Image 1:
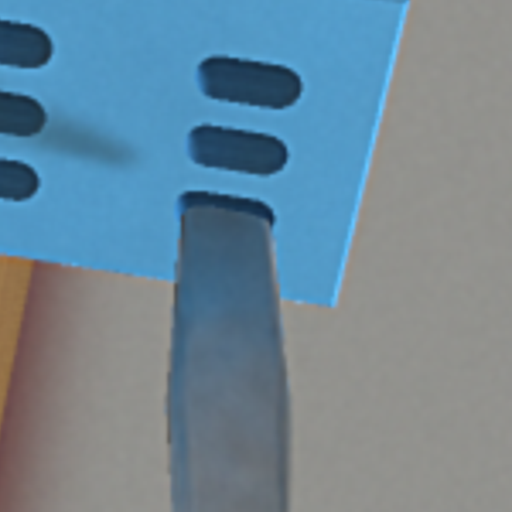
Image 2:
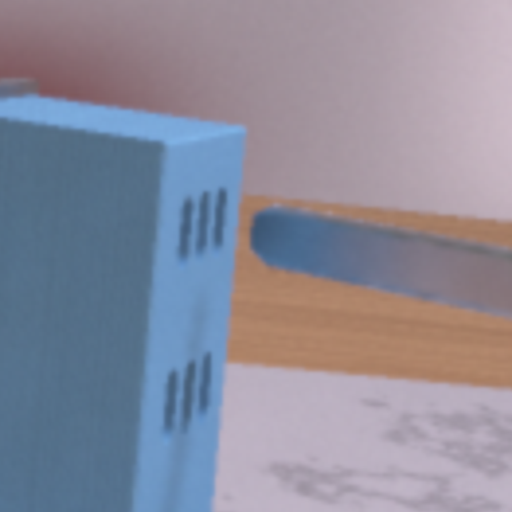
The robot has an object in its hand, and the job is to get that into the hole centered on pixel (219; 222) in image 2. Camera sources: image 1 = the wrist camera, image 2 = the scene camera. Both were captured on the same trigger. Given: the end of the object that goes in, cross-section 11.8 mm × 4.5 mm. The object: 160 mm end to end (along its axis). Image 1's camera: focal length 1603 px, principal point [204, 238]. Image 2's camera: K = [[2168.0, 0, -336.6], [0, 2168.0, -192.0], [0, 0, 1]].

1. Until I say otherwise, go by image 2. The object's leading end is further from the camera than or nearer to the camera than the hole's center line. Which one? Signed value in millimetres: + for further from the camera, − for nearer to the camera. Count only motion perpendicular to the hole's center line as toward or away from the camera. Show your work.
Image 2: leading end at [254, 231], hole at [219, 222]
Image 1: leading end at [226, 219], hole at [224, 214]
Let g be the gap along the axis, d the offset away from image 2's camera, and s the offset downward in image 2
s ≈ 0.6 mm
In image 2 it looks 6.6 mm out along the axis: 0.96 g + 0.28 d = 6.6
In image 1 it looks 0.6 mm out along the axis: 0.56 g + 0.81 d - 0.17 s = 0.6
Solving: g = 8.3 mm, d = -4.9 mm
=> -4.9
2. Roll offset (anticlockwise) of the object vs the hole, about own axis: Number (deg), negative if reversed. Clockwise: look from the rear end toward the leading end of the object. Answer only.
-1
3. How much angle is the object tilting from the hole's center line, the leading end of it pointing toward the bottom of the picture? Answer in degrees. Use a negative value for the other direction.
-1
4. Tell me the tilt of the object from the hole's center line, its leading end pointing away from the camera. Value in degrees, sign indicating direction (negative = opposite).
17
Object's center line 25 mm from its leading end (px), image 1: [227, 284]
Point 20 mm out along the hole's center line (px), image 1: [213, 305]
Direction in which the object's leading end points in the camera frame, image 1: [0.01, -0.30, 0.95]
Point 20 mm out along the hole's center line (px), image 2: [325, 240]
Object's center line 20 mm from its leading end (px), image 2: [350, 250]
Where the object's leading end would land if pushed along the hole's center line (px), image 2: [211, 224]
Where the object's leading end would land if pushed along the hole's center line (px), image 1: [230, 184]
